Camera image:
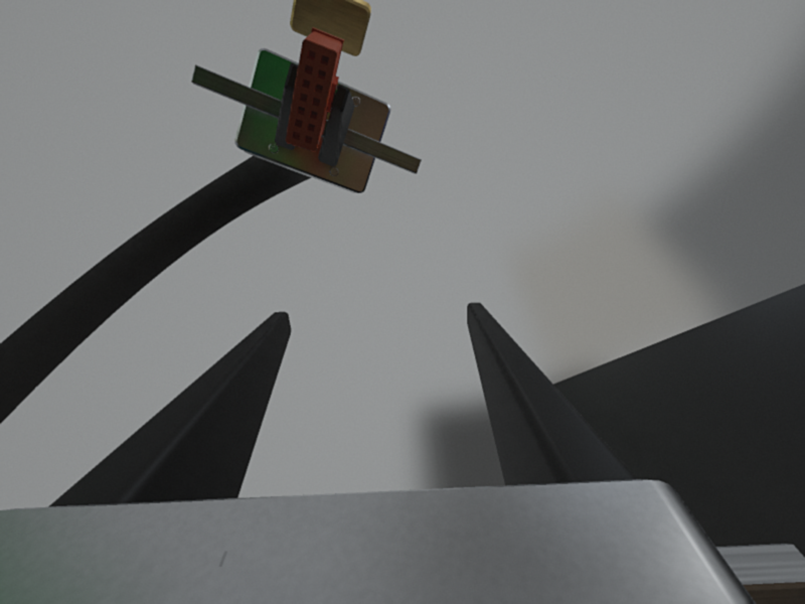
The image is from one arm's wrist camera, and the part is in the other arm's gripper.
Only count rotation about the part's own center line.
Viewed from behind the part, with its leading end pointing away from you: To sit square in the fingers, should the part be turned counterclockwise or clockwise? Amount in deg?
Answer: 3.7° counterclockwise
